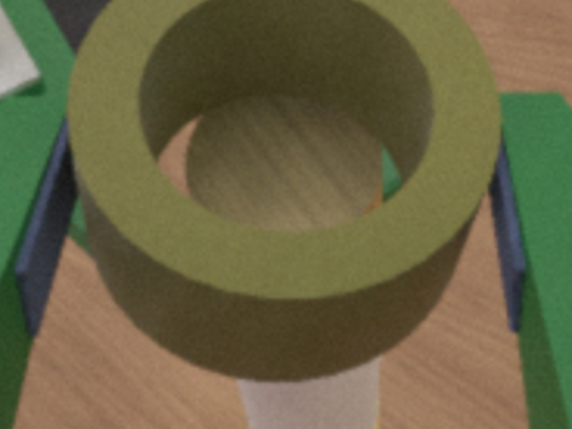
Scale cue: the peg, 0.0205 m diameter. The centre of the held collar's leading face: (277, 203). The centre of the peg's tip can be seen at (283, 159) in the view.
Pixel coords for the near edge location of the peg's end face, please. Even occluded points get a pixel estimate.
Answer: (295, 249)

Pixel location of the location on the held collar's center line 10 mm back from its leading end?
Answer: (282, 151)

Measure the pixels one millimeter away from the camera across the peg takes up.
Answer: 8.6

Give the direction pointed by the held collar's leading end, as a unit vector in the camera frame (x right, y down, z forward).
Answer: [-0.10, 0.54, 0.84]

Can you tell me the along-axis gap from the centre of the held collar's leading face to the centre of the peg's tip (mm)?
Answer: 2.3

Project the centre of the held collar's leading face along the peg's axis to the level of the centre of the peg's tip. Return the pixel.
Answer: (279, 212)

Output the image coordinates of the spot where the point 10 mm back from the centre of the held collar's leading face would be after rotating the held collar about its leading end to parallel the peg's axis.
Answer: (271, 156)

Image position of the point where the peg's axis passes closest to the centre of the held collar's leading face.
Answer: (282, 148)

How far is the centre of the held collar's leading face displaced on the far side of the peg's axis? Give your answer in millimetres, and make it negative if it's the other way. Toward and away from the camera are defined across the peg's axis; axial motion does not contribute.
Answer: -6.0

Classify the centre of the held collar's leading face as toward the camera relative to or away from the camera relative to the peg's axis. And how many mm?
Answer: 6.0 mm toward

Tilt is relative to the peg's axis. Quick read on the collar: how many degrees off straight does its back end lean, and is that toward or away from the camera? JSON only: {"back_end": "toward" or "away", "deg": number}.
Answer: {"back_end": "away", "deg": 2}

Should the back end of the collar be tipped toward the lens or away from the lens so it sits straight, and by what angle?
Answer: Toward the lens, 2°

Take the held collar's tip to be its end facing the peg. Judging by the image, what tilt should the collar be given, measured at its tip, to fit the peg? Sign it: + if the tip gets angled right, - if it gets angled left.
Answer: 6°
